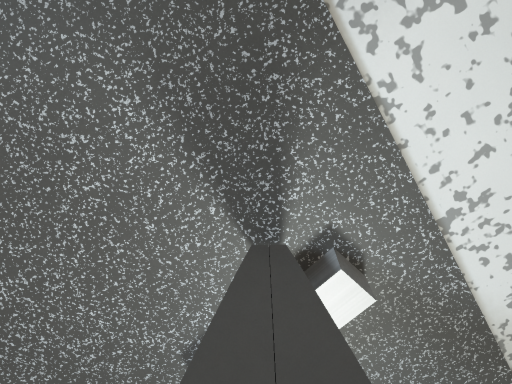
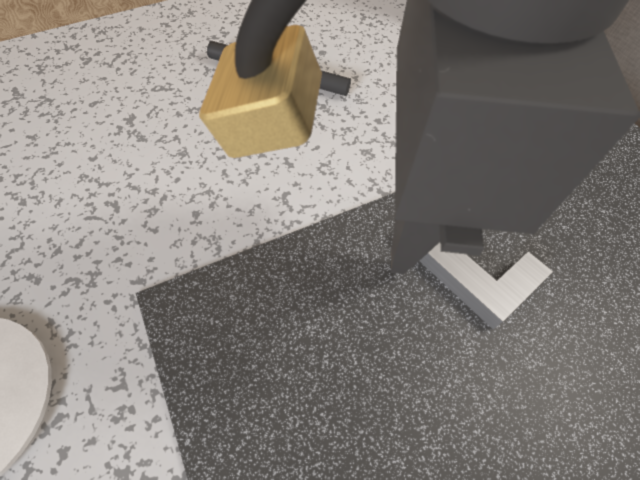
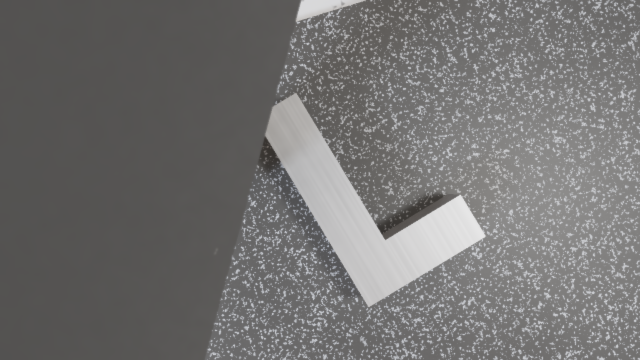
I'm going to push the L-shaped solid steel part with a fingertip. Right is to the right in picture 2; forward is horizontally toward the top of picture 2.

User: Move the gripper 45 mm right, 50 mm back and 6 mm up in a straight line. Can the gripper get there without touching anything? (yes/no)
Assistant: yes
